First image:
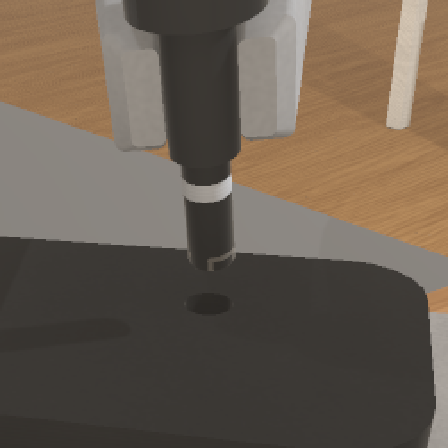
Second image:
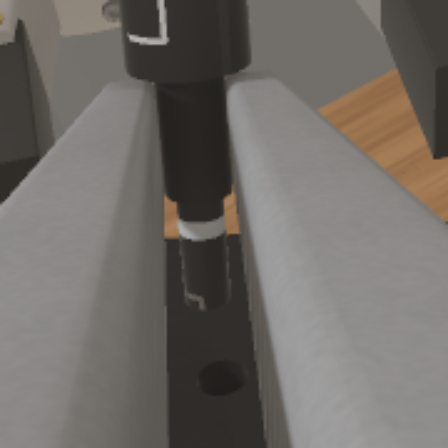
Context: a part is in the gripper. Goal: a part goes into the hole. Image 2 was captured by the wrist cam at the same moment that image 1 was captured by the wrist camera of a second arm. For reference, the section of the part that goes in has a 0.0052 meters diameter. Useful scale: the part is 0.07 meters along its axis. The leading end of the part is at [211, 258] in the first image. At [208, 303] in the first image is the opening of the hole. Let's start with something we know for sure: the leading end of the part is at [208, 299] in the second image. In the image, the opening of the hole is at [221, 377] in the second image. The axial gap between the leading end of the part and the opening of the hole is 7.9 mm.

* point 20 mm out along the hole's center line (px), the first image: [212, 139]
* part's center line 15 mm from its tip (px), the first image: [203, 135]
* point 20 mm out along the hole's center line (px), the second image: [194, 234]
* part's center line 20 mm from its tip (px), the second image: [194, 133]
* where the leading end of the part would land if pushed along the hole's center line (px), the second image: [218, 352]
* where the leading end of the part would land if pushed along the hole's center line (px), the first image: [210, 320]
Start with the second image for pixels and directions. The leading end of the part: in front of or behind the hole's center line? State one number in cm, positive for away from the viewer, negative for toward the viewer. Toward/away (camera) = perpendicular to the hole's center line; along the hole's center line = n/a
0.44
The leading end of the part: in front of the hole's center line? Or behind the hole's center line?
behind
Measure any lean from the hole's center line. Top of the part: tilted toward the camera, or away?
Away
